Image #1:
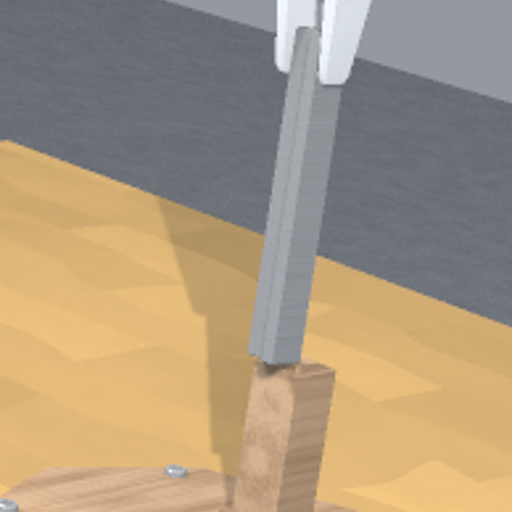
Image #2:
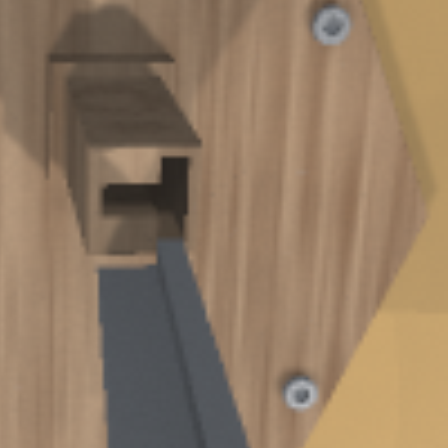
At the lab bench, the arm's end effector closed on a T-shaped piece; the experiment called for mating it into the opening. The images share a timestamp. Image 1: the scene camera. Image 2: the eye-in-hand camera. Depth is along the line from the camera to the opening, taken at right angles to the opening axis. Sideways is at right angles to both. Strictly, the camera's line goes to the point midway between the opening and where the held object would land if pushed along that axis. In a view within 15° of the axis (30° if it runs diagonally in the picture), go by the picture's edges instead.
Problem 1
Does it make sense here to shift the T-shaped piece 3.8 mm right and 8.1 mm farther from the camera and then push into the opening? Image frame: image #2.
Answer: No. That move goes the wrong way. Swing the T-shaped piece's tail end 2° right and 6° farther from the camera, pivoting on its tip. Shift the T-shaped piece 3.8 mm right and 8.1 mm closer to the camera. Then push it straight in.
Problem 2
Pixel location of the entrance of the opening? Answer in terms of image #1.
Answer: (295, 363)
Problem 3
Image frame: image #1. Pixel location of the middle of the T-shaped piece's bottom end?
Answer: (269, 359)
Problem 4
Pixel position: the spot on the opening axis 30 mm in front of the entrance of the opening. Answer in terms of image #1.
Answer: (315, 237)
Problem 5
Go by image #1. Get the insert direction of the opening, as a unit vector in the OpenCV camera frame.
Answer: [-0.12, 0.96, 0.25]
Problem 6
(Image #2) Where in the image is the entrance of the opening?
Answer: (144, 201)
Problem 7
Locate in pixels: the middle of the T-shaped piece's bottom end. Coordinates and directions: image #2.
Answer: (139, 280)
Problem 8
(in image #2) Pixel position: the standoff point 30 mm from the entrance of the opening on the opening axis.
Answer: (181, 288)
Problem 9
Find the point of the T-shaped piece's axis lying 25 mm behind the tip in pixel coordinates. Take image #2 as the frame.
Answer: (151, 343)
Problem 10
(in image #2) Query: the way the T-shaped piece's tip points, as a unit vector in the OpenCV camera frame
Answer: [0.05, -0.33, 0.94]
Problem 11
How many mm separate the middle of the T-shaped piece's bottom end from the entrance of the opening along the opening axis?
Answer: 2.0 mm
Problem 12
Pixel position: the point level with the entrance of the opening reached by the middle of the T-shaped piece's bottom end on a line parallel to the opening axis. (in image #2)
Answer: (137, 274)
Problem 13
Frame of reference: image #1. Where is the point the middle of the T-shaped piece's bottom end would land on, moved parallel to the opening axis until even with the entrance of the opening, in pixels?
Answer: (267, 367)
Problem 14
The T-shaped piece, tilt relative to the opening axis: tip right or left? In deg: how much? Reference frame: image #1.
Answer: 0°
